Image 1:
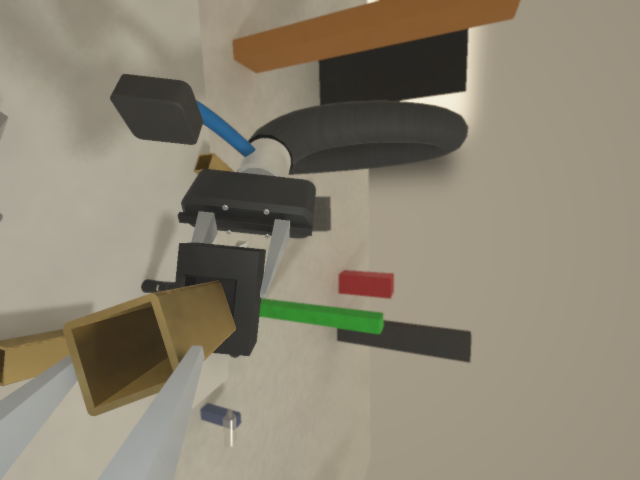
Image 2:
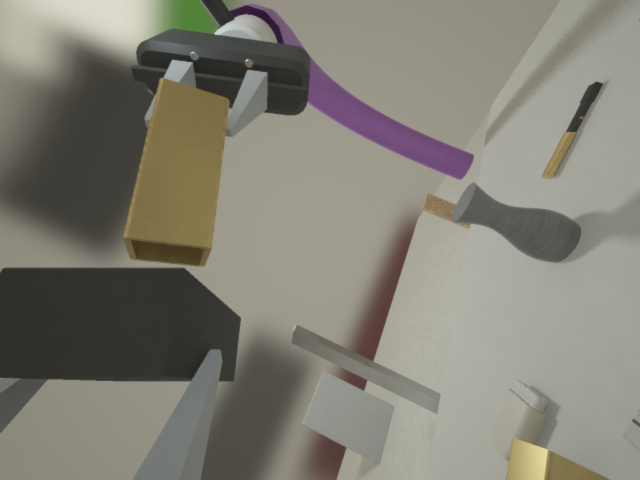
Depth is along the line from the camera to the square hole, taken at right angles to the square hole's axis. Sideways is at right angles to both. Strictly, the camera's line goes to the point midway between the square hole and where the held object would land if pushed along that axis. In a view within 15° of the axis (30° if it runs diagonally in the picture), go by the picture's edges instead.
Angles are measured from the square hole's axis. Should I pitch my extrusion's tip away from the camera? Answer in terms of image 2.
No.
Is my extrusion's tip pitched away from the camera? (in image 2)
Yes.
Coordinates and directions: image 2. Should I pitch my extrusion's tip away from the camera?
No.
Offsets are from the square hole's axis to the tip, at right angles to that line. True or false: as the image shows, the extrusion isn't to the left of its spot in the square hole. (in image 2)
False
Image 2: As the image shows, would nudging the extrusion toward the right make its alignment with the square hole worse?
No
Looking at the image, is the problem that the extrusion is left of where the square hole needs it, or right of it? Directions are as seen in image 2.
It's left of it.
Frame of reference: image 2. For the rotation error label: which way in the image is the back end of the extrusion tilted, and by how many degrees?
Left, 3°
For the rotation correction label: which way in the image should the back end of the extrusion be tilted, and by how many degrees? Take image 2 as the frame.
Right, 3°
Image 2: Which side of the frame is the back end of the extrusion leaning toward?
Left
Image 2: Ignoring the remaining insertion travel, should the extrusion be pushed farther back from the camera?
No.
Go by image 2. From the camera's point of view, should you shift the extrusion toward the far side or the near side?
The near side
